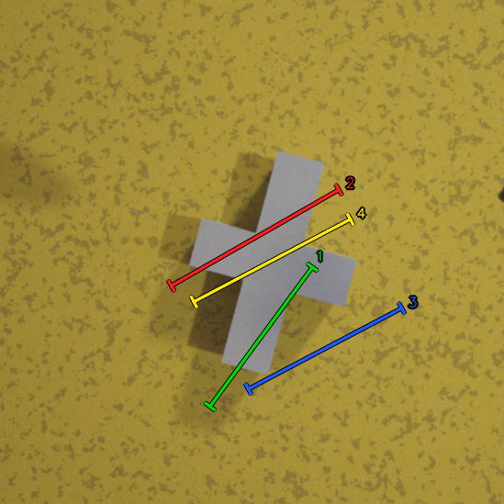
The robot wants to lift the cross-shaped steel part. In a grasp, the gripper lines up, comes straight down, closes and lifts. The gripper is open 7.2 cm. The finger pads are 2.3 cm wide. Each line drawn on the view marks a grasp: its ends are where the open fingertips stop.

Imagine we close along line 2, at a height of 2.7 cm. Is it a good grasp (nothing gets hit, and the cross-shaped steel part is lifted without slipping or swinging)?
No.
